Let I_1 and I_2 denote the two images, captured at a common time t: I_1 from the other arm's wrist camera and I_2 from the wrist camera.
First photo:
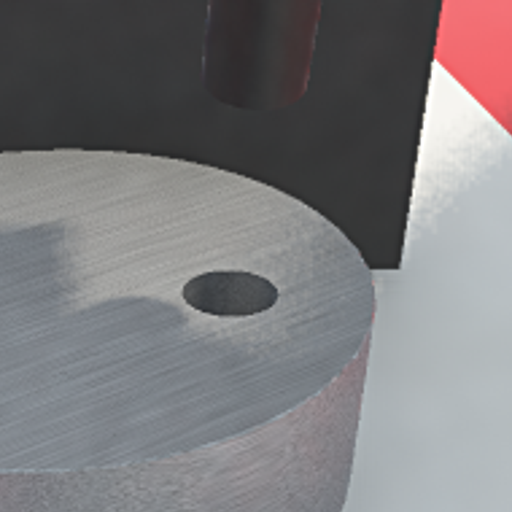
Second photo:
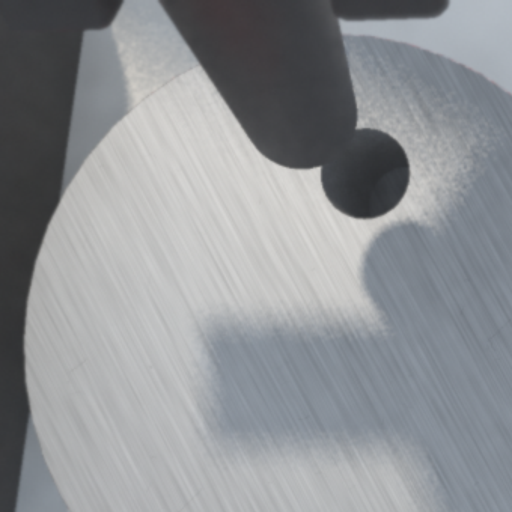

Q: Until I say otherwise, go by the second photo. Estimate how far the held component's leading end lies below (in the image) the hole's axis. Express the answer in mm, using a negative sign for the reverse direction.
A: -1.5
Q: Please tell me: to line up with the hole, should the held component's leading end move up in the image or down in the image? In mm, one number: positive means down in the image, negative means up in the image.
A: +1.5
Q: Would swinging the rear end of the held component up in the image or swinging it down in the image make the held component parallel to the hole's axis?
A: Down
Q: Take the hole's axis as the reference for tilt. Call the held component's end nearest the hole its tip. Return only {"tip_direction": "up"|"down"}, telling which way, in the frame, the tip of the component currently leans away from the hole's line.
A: {"tip_direction": "down"}
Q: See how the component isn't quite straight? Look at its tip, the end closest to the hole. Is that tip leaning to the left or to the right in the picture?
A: Left
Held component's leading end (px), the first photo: (253, 79)
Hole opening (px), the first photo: (230, 292)
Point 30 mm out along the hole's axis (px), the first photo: (242, 101)
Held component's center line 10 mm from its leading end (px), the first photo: (263, 10)
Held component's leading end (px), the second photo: (300, 113)
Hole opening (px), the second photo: (365, 173)
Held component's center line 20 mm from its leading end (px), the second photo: (279, 62)
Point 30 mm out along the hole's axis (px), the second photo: (307, 130)
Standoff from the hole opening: 33.0 mm
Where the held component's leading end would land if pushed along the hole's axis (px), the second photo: (365, 164)
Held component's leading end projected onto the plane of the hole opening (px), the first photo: (239, 292)
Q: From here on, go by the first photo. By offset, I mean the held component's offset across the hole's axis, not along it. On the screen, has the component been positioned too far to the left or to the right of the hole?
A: It has been positioned too far to the right.
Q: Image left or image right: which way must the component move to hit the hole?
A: Image left
